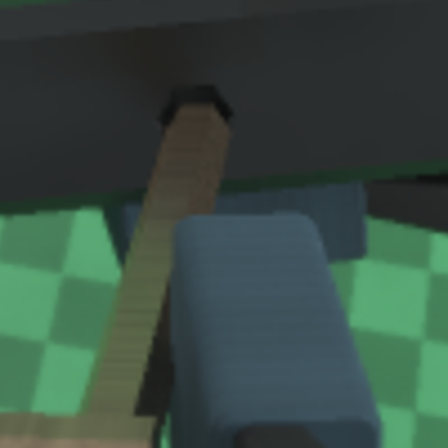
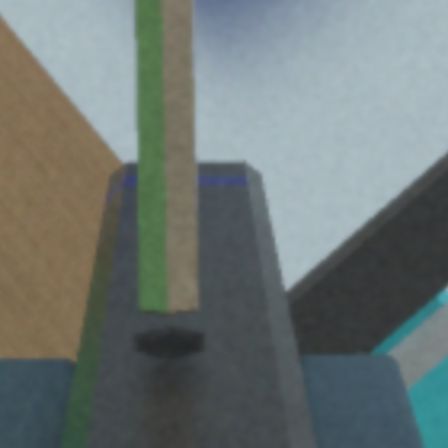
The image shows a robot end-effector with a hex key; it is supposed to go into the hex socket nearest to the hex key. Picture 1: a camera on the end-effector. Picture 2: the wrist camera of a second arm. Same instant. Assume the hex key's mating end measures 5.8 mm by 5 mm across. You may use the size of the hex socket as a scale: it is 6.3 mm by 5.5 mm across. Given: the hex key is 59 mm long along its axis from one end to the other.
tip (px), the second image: (169, 310)
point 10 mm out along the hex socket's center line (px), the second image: (167, 232)
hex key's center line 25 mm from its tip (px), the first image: (166, 250)
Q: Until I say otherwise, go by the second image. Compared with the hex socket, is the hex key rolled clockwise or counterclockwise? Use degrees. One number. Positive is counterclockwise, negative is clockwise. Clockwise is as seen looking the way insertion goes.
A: -2.3
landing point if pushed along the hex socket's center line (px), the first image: (195, 119)
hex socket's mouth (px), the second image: (168, 342)
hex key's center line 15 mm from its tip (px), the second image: (166, 137)
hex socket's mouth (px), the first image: (195, 120)
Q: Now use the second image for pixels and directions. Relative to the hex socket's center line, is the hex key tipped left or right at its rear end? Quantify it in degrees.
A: 0.4 degrees left
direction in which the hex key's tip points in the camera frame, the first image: [0.16, -0.17, 0.97]
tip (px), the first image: (198, 130)
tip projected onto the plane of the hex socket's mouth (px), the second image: (170, 342)
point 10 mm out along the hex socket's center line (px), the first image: (207, 160)
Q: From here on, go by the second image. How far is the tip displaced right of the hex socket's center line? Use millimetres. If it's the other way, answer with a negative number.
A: 0
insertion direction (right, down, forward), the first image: [-0.04, -0.14, 0.99]
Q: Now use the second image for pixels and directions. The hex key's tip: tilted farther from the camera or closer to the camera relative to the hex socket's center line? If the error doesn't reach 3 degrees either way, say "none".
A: closer
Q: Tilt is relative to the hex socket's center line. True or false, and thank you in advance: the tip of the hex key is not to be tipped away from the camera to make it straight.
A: False
